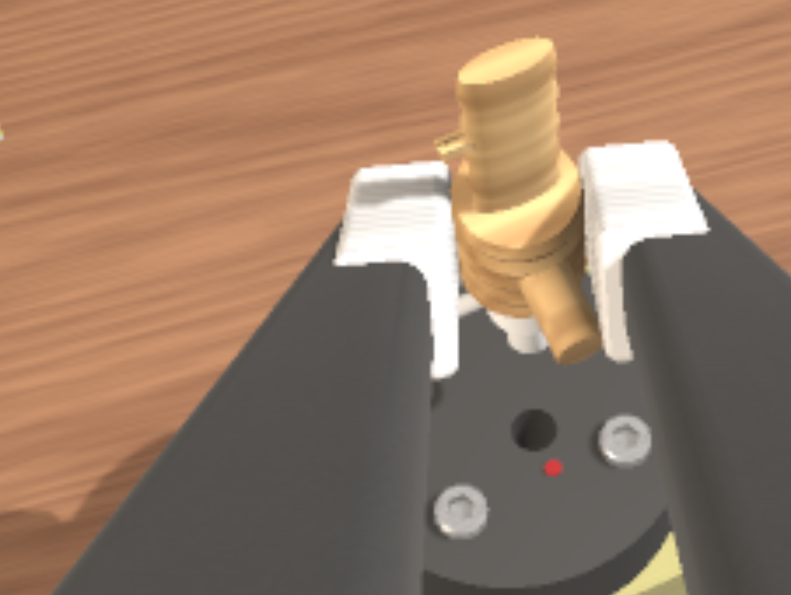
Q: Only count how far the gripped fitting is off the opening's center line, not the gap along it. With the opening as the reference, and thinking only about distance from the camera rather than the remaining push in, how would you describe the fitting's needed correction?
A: Closer to the camera
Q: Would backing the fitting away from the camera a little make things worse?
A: Yes
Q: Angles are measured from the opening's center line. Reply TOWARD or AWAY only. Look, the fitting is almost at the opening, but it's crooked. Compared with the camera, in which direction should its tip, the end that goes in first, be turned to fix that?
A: TOWARD
